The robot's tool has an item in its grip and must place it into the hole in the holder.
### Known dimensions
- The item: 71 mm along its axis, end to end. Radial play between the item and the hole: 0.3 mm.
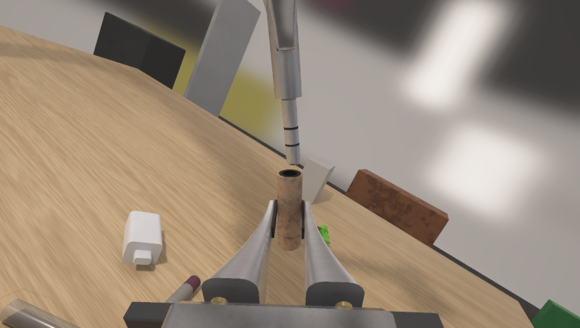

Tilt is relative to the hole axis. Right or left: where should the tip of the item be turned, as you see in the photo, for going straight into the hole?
left

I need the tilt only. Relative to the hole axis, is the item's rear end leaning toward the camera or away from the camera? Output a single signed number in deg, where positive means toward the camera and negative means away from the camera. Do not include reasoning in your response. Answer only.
1

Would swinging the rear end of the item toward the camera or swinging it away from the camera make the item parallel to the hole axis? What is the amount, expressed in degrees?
Away, 1°

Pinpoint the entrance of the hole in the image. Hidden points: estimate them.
(289, 173)

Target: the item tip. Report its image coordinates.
(293, 163)

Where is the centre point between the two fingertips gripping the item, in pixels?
(283, 50)

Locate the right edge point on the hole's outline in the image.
(297, 173)

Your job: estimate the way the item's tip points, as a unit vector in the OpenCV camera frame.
[0.08, 0.93, 0.35]

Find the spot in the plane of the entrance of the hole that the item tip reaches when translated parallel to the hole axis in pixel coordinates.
(293, 174)

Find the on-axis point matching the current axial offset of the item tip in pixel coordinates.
(290, 162)
